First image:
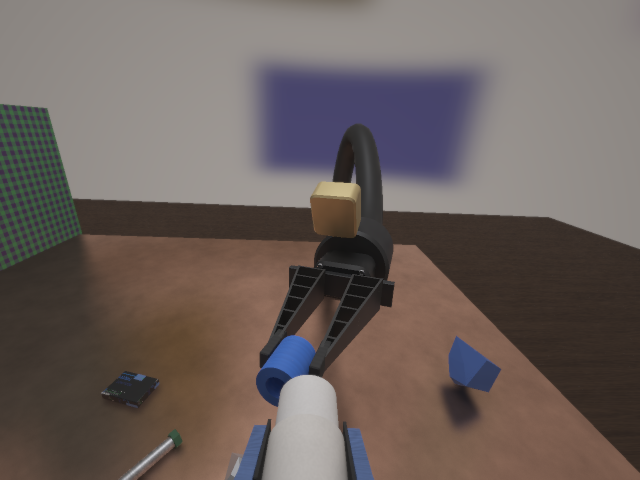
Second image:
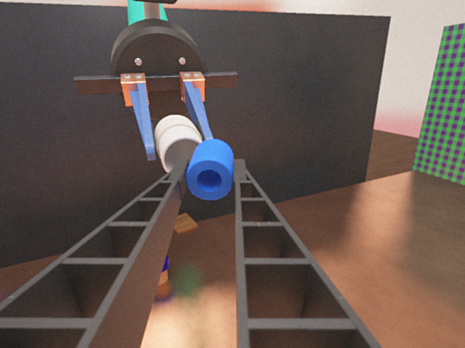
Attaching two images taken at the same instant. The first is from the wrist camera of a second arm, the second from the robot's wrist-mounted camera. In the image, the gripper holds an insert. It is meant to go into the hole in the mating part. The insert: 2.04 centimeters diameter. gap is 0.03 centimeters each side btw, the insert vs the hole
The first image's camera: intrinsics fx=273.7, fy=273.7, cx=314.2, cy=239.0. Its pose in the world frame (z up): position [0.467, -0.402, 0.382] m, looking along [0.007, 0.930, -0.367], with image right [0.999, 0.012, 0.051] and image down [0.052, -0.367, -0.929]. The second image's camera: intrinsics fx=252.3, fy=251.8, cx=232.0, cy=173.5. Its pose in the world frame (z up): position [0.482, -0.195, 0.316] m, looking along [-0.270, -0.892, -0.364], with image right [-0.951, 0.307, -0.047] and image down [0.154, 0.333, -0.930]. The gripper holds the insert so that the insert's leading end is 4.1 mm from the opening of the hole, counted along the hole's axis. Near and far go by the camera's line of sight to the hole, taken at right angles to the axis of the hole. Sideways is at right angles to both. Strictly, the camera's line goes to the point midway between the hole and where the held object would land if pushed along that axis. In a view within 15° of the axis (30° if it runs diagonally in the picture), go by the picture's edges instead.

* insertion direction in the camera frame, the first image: [-0.01, 0.28, -0.96]
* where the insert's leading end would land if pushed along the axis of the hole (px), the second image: [211, 155]
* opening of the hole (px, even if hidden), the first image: [308, 397]
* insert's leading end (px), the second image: [213, 158]
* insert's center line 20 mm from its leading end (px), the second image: [210, 175]
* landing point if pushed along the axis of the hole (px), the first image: [275, 395]
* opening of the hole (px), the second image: [185, 158]
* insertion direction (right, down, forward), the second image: [-0.31, -0.42, 0.85]
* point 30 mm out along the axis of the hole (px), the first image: [309, 349]
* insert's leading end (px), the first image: [276, 387]
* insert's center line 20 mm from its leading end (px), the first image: [294, 358]
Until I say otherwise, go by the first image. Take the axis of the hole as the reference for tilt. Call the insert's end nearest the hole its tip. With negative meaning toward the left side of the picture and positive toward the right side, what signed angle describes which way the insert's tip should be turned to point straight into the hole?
+18°
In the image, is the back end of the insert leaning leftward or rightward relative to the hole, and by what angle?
Rightward, 18°
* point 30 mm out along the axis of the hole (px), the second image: [196, 185]
